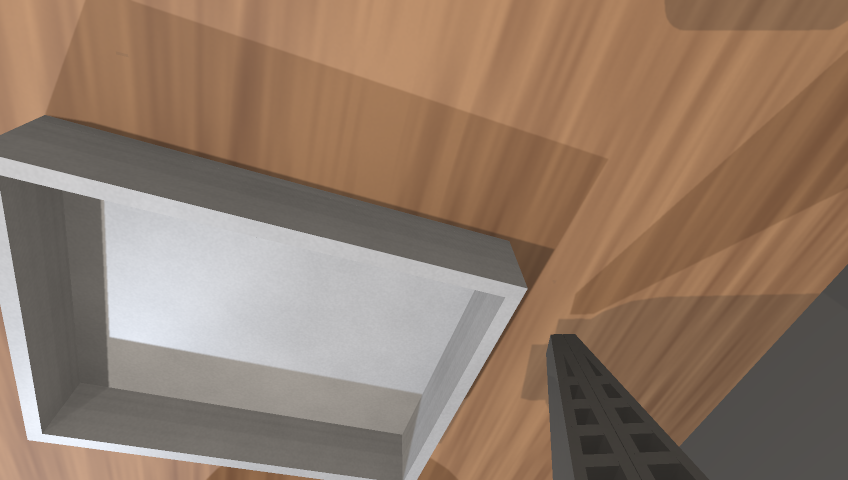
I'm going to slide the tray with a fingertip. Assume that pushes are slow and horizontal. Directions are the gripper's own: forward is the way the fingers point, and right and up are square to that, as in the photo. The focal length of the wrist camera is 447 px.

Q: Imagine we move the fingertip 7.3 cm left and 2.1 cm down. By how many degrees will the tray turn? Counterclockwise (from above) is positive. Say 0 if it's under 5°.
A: -21

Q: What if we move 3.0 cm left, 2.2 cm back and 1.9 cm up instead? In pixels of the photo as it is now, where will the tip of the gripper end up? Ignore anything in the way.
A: (475, 358)

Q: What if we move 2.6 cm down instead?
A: (545, 399)

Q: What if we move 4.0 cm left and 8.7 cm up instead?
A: (436, 24)
